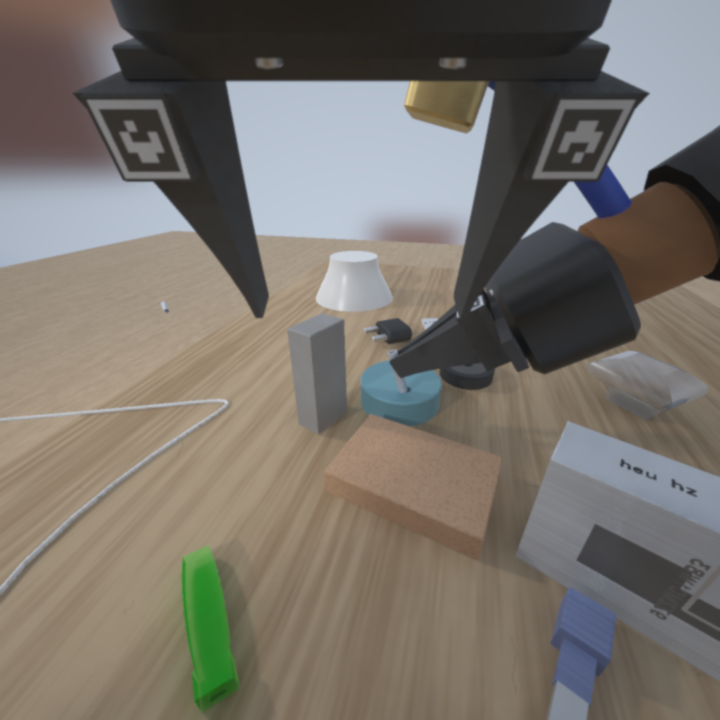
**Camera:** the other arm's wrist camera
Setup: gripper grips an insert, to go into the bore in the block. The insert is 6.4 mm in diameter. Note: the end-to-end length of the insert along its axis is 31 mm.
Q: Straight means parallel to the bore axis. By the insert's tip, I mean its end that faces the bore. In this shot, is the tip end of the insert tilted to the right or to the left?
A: It's tilted to the right.

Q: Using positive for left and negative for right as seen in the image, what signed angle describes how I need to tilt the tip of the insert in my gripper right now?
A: 16.5°

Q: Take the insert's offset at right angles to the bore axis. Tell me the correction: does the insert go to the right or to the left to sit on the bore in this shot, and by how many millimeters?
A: To the right, 2.6 millimeters
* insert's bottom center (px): (403, 390)
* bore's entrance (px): (406, 389)
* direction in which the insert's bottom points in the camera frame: [0.28, 0.86, 0.42]
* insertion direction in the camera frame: [0.01, 0.87, 0.49]
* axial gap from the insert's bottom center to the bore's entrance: 0.0017 m
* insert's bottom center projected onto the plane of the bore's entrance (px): (403, 392)
